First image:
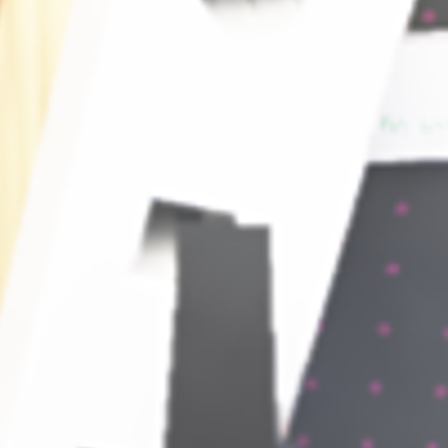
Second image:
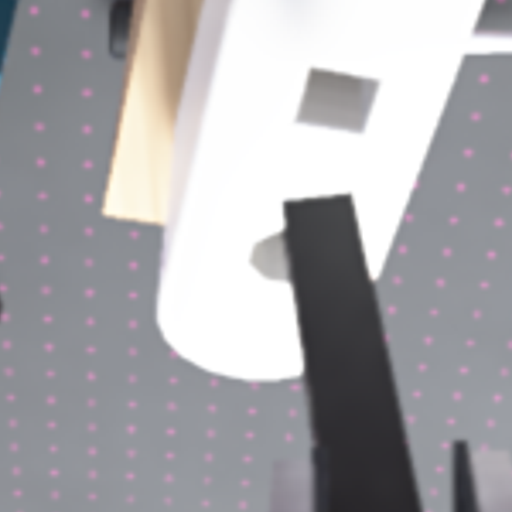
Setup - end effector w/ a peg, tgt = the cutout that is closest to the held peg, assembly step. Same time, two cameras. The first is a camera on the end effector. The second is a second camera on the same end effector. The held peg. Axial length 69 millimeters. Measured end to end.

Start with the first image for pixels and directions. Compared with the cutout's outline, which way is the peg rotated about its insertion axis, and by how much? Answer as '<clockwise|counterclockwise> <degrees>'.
counterclockwise 16

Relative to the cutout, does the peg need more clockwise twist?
Yes.

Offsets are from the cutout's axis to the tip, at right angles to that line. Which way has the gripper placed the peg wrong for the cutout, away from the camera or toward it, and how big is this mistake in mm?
Toward the camera, 4.4 mm.

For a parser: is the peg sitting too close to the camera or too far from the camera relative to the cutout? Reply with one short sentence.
It is too close to the camera.

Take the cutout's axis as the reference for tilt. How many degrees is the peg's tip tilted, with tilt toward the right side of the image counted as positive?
6°
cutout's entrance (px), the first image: (185, 247)
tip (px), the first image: (226, 264)
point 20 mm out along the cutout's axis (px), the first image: (206, 359)
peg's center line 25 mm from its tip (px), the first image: (223, 434)
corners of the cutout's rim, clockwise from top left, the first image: (151, 198), (240, 215), (218, 295), (130, 278)
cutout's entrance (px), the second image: (337, 101)
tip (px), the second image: (318, 221)
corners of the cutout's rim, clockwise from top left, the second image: (309, 66), (383, 80), (363, 135), (292, 123)
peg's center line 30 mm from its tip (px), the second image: (361, 458)
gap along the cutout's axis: 13.3 mm
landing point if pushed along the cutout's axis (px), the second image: (316, 136)
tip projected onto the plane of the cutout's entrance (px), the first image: (210, 196)

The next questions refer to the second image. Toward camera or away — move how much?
4.8 mm toward the camera.

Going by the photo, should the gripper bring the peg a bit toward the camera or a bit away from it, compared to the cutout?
A bit toward the camera, 4.8 mm.
